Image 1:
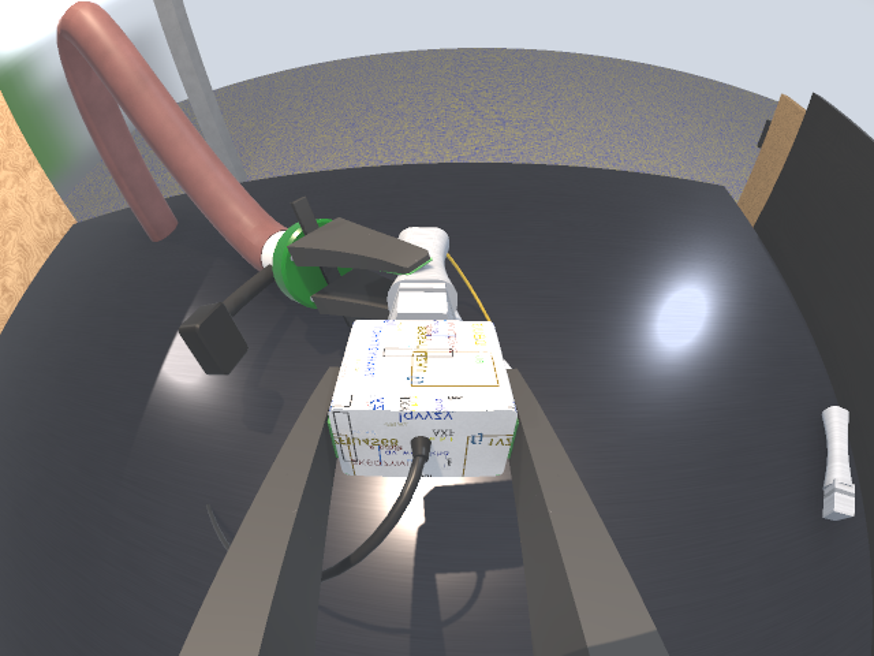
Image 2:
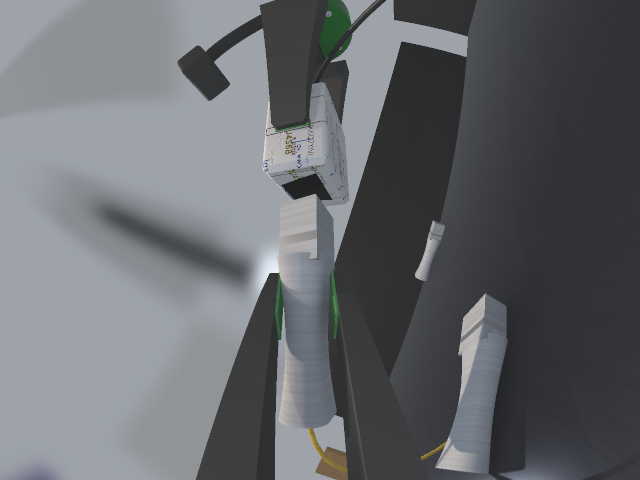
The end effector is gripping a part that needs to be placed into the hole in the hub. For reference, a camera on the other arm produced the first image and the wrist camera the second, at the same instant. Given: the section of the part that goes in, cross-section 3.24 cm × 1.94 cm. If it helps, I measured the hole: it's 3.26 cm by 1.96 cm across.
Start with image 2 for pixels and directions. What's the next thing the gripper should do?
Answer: It's lined up and straight, so push it straight in.

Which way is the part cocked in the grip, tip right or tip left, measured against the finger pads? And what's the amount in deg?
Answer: 0 degrees

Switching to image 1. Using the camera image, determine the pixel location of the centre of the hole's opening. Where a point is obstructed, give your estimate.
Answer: (421, 346)

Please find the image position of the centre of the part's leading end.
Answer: (422, 332)

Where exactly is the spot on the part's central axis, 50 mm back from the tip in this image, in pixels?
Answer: (422, 278)

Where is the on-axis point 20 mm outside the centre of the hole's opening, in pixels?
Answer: (422, 319)

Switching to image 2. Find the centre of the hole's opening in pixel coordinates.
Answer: (306, 190)

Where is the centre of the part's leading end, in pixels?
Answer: (306, 208)

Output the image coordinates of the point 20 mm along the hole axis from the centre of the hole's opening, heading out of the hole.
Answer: (306, 228)

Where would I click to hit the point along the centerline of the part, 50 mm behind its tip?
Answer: (307, 311)

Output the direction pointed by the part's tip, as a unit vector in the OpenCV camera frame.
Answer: [-0.02, -0.97, 0.26]

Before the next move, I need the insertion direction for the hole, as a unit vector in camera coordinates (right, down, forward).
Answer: [-0.02, -0.97, 0.26]

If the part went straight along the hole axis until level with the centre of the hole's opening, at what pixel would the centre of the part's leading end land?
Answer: (306, 190)

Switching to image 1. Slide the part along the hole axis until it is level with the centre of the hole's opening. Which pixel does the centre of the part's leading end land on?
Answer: (421, 346)

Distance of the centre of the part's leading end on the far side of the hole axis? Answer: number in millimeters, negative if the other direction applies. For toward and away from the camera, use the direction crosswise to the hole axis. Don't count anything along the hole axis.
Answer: 0.0
